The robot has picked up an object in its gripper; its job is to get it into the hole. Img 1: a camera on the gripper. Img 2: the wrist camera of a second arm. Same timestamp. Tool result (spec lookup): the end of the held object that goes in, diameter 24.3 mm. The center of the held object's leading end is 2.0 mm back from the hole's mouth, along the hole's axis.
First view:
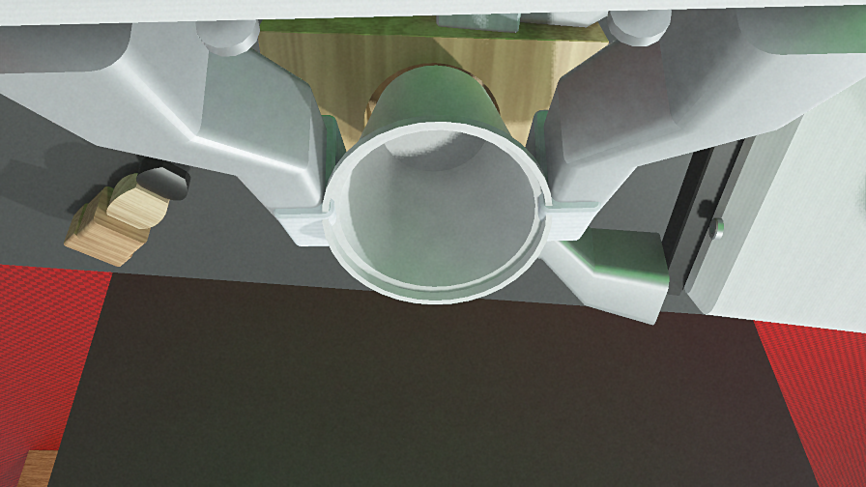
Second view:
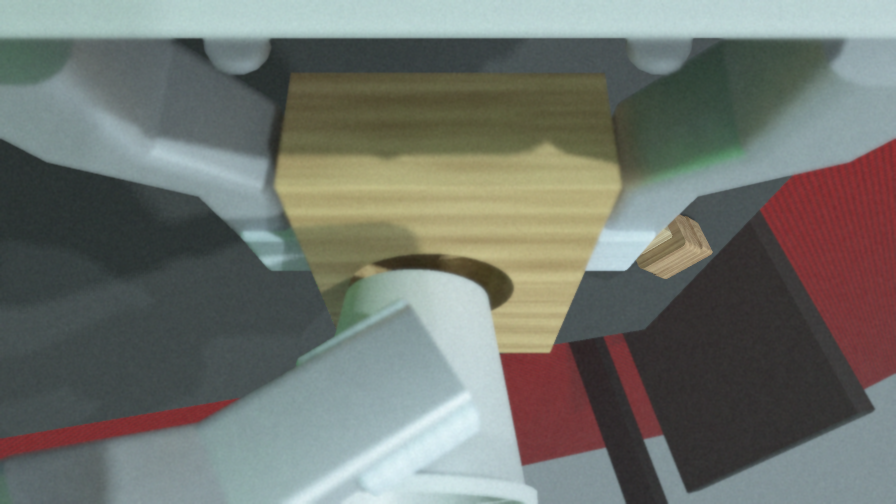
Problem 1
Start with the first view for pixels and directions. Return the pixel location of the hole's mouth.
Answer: [432, 128]

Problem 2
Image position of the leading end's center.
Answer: [434, 122]

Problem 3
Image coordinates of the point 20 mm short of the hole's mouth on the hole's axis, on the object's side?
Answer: [433, 183]

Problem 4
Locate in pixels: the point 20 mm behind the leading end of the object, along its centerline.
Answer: [436, 178]

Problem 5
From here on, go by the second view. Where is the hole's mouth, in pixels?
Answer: [431, 290]

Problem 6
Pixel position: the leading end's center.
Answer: [417, 300]

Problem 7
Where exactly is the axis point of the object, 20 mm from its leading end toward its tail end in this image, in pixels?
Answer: [413, 418]

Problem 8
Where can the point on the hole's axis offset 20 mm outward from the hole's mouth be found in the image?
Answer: [430, 406]

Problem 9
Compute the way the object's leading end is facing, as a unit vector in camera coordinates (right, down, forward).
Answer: [0.00, -0.89, 0.46]

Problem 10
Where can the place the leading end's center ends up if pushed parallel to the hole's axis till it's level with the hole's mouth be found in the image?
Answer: [417, 290]

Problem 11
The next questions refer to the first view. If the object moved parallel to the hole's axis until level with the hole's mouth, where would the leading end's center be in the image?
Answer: [434, 117]

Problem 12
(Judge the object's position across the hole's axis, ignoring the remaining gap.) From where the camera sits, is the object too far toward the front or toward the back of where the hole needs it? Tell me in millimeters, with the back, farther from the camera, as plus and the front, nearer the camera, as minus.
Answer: -2.4 mm

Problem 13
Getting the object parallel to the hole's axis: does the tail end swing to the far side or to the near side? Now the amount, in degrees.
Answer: 0°

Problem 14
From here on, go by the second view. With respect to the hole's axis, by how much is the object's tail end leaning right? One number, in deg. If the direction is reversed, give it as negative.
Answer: 0
